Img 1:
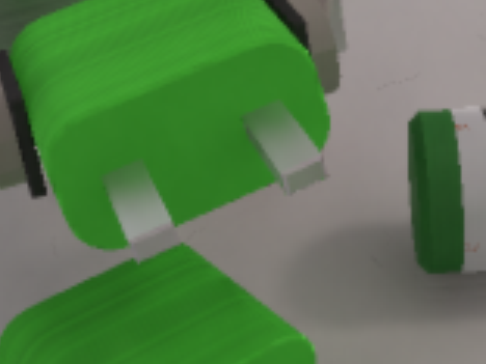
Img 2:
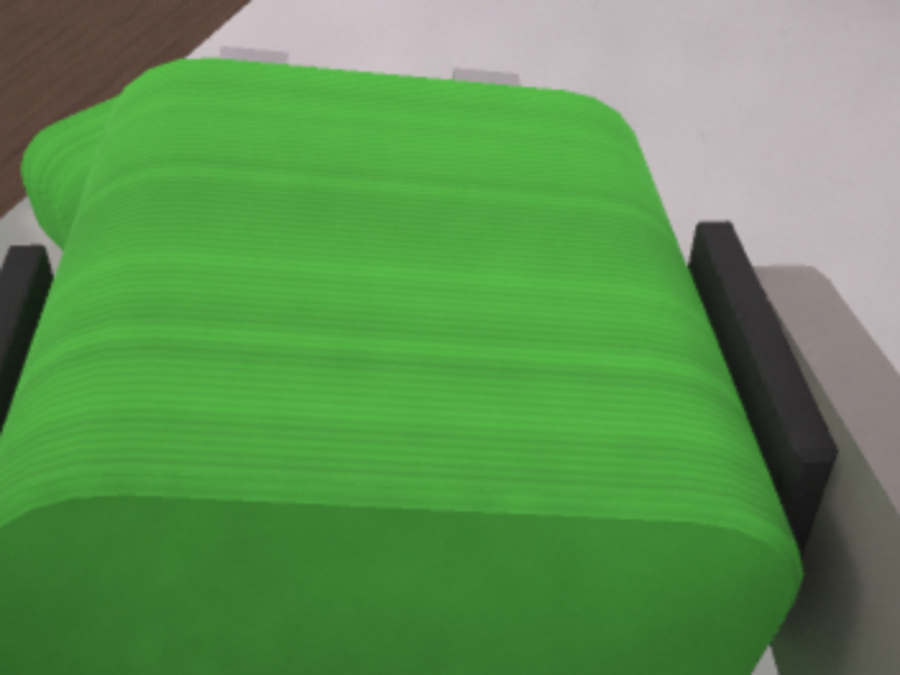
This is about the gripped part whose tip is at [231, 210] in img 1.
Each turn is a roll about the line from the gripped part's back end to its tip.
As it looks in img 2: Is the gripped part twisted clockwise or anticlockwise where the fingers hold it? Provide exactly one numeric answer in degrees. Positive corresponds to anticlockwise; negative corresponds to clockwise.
-8.2
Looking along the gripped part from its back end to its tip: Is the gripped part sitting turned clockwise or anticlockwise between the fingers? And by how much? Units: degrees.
8.2° clockwise
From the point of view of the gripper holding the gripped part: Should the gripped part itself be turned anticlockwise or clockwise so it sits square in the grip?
Anticlockwise
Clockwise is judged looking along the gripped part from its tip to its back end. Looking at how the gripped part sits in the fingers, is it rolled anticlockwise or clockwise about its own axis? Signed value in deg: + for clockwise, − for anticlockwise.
-8.2
